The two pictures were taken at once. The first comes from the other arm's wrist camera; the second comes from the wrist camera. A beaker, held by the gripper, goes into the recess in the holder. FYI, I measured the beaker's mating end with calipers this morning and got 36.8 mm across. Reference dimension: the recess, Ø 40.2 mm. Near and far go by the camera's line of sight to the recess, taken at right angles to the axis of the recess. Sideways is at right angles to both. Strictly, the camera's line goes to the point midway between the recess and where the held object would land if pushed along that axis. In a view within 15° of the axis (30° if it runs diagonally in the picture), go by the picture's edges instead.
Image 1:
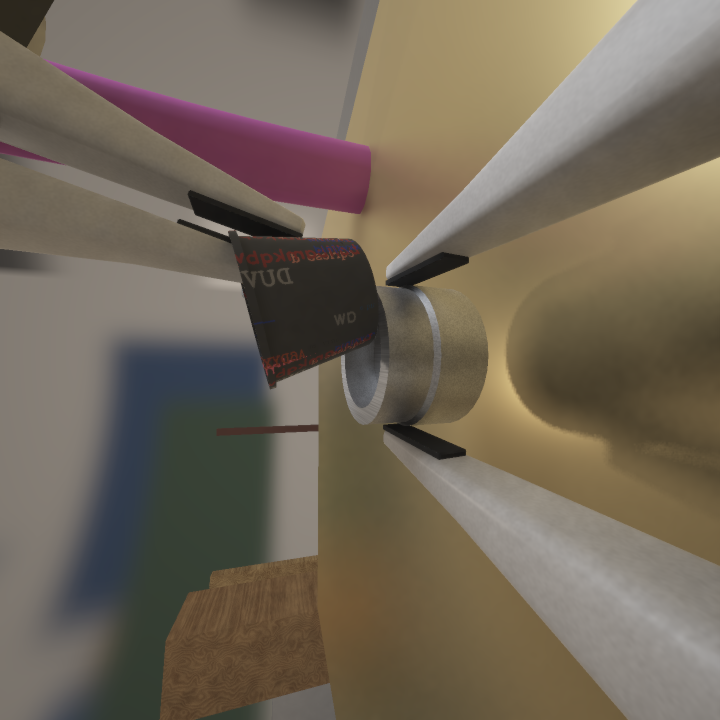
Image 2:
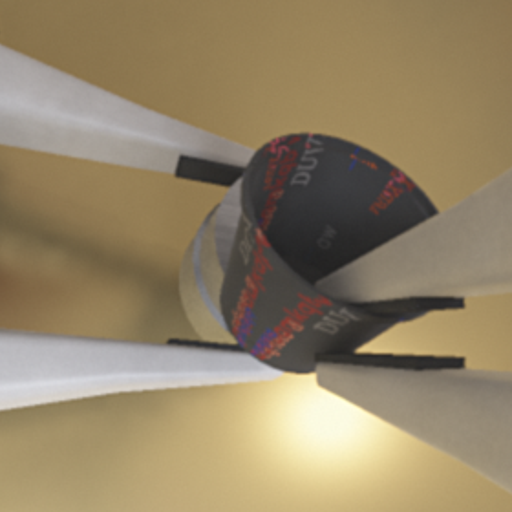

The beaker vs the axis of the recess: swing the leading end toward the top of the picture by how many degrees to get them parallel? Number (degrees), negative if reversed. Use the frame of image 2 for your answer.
11.8

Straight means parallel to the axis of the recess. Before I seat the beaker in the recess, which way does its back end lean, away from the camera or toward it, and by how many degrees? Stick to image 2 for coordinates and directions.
Away from the camera, by 9.6 degrees.

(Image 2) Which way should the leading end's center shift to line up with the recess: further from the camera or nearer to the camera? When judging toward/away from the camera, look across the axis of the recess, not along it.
further

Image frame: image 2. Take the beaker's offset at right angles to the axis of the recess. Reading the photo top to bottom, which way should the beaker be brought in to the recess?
Toward the top

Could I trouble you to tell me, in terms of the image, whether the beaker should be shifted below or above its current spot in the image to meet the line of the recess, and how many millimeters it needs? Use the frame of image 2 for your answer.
Above, 10.6 mm
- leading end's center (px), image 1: (354, 294)
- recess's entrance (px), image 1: (359, 354)
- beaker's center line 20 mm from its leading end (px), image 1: (298, 305)
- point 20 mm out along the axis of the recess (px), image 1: (307, 353)
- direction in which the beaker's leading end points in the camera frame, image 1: [0.91, -0.25, 0.32]
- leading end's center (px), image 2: (288, 310)
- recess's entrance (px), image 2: (303, 247)
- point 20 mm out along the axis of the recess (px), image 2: (339, 215)
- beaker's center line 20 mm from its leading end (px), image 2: (322, 263)
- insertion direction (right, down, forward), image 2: [-0.38, 0.25, 0.89]
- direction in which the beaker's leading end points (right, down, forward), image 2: [-0.35, 0.49, 0.80]
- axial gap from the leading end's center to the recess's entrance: 5.0 mm
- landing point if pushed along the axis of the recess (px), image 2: (280, 315)
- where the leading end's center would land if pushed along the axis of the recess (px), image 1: (367, 295)
